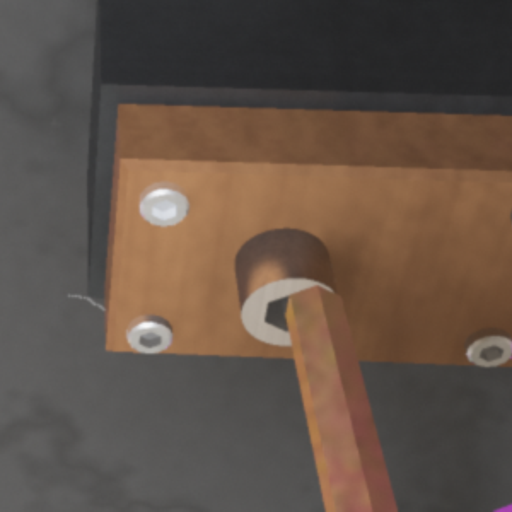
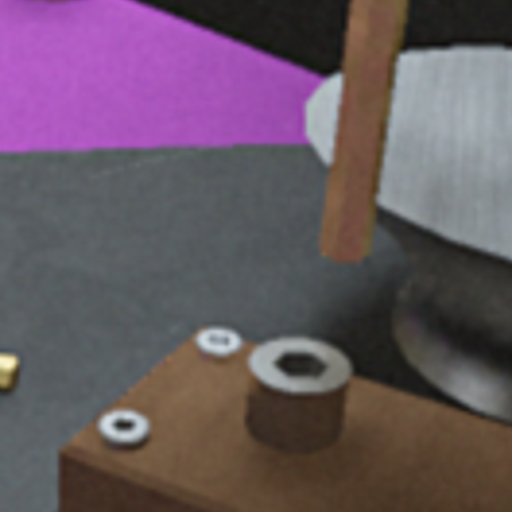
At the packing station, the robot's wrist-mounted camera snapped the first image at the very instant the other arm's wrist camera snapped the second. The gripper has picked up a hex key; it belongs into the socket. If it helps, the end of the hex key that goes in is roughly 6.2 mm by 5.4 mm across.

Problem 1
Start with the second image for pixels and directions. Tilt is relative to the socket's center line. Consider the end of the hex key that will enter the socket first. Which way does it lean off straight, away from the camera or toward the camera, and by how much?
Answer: Toward the camera, 3°
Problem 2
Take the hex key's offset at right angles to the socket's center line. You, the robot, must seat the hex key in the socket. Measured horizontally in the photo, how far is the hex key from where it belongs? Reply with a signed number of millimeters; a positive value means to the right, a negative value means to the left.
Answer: +3.5 mm
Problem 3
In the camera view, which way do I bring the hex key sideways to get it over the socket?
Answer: To the left
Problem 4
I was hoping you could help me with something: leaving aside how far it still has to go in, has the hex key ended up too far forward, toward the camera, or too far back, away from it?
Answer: back
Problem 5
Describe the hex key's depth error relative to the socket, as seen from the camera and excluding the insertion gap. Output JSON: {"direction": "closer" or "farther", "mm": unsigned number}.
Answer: {"direction": "farther", "mm": 11.2}
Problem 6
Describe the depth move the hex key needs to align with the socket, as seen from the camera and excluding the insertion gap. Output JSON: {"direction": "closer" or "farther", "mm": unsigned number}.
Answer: {"direction": "closer", "mm": 11.2}
